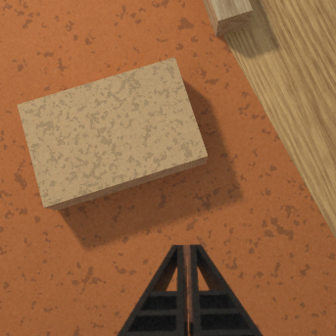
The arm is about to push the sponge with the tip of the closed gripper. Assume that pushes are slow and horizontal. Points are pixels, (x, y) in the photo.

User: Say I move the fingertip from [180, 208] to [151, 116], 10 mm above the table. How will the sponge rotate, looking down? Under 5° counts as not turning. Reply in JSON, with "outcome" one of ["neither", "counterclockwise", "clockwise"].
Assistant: {"outcome": "counterclockwise"}
